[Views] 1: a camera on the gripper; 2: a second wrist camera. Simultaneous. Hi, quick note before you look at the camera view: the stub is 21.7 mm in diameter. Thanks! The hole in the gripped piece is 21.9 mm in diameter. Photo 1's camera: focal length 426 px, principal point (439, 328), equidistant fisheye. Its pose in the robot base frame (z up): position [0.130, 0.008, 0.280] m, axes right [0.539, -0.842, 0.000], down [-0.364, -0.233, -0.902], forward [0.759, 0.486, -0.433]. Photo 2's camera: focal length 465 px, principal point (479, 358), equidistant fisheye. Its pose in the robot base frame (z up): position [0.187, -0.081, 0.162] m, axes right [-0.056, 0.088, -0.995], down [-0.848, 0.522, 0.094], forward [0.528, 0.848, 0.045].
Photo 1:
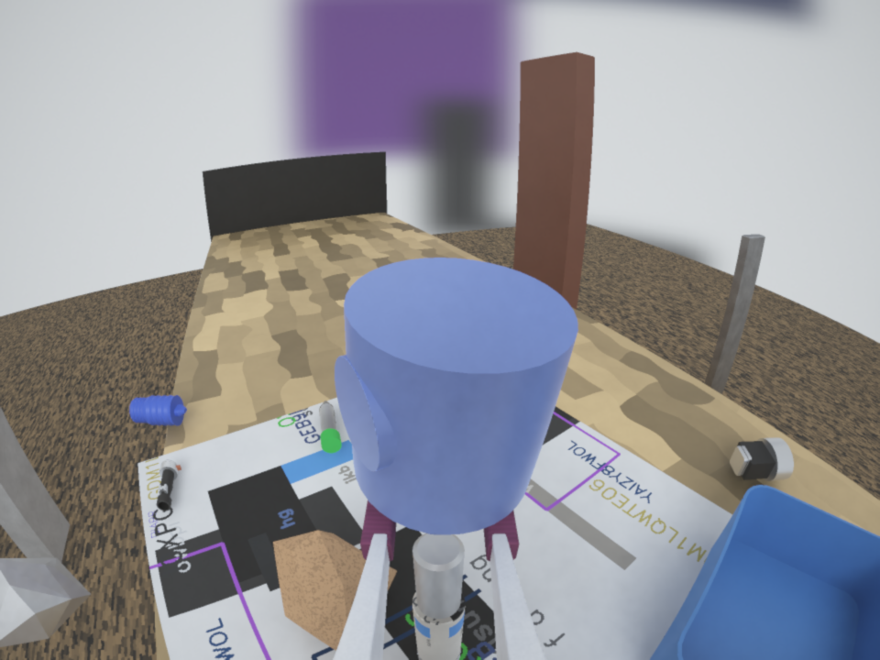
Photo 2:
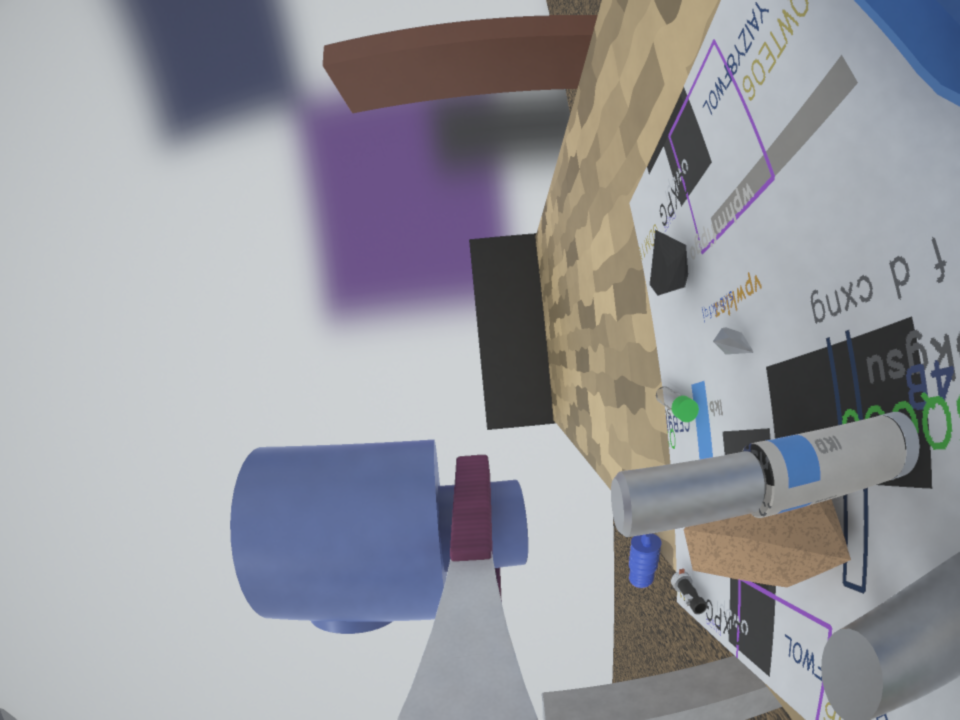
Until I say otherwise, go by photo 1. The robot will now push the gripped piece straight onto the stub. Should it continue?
Not yet. Tilt the gripped piece's tail end 5 degrees left and 6 degrees farther from the camera, pivoting on its leading end. Move the gripped piece 0.6 mm right and 2.1 mm farther from the camera. Then guide it straight on.
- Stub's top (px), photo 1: (438, 547)
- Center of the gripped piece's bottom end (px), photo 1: (436, 503)
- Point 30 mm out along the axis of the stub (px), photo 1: (438, 502)
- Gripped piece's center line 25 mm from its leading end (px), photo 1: (442, 459)
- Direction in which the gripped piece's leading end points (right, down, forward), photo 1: [-0.08, 0.85, 0.52]
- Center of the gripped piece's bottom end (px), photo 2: (520, 522)
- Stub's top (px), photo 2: (617, 505)
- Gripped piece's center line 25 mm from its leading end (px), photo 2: (441, 528)
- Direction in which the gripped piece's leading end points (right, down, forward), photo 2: [0.99, -0.06, 0.08]
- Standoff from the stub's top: 31.5 mm
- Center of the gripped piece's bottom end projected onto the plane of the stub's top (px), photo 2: (618, 510)
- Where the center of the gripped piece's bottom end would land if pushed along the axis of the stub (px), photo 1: (437, 551)
